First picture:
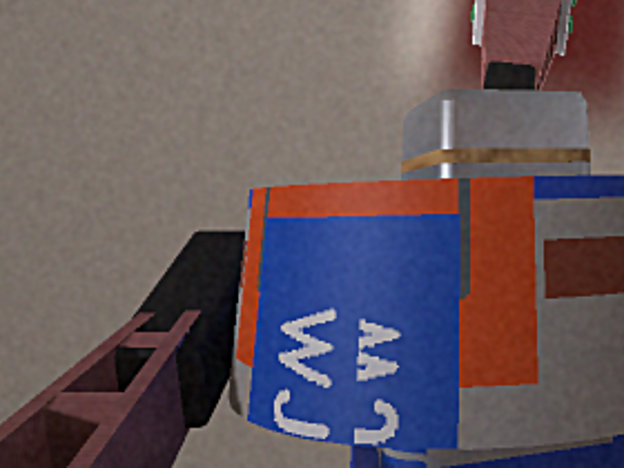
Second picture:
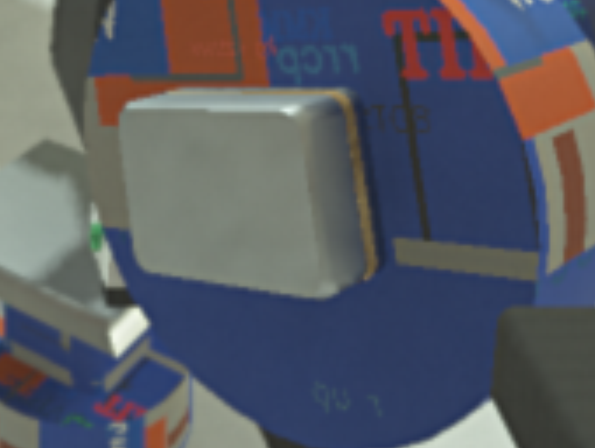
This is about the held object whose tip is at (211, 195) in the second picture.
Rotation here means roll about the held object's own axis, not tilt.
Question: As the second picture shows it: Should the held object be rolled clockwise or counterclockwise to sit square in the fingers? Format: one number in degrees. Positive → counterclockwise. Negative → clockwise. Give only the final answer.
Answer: -20

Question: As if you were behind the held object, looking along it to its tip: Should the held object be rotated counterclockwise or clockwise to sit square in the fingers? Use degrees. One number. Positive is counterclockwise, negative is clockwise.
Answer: 20
